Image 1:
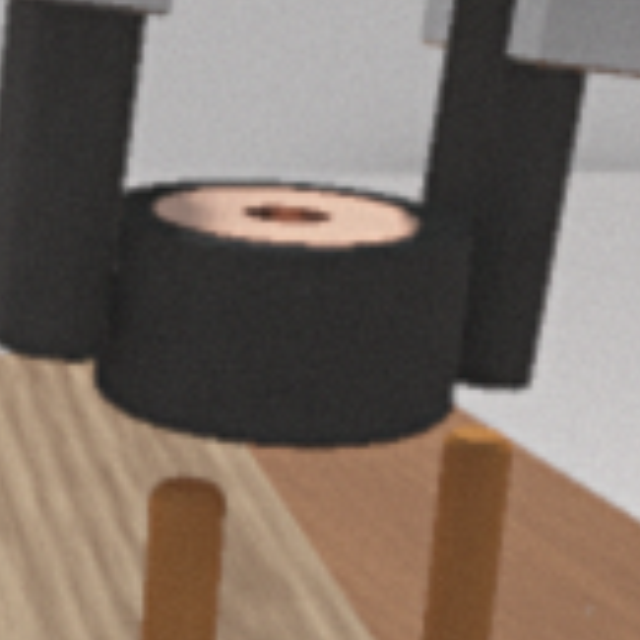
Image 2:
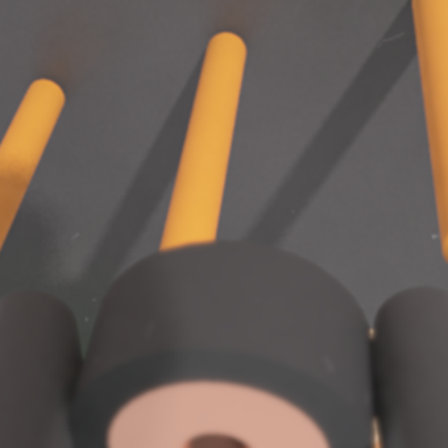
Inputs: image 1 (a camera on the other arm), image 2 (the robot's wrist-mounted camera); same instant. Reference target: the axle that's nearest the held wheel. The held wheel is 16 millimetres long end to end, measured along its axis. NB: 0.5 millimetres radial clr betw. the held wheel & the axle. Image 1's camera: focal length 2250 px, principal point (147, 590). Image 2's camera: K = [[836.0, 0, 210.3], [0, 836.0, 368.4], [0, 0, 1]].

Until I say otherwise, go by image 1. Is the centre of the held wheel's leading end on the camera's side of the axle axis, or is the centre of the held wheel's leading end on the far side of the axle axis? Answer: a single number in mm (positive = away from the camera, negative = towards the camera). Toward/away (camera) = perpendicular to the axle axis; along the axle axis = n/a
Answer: 3.6

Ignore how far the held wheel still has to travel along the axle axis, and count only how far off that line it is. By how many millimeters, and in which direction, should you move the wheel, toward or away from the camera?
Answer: 3.6 mm toward the camera

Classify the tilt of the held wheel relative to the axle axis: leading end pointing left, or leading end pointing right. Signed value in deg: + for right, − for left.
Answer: 0

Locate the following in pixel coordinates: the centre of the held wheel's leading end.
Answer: (272, 398)

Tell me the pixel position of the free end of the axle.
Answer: (188, 484)

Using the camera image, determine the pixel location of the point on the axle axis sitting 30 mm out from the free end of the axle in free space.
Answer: (211, 144)

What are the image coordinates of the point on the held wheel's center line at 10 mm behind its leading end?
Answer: (281, 287)

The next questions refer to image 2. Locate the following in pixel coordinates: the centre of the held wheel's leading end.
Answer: (232, 344)

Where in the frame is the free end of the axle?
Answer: (176, 300)

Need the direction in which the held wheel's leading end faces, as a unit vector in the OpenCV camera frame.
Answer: [0.11, -0.73, 0.67]

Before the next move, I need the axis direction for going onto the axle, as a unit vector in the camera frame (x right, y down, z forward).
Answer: [0.11, -0.73, 0.67]

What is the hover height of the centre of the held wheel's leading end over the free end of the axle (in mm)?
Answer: 7.4

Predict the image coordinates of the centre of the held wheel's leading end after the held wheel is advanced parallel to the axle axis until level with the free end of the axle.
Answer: (238, 301)

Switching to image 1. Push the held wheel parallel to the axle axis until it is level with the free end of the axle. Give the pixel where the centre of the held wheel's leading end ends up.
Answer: (266, 478)

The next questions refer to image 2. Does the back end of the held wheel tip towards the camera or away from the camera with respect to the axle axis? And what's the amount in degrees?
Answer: 0°
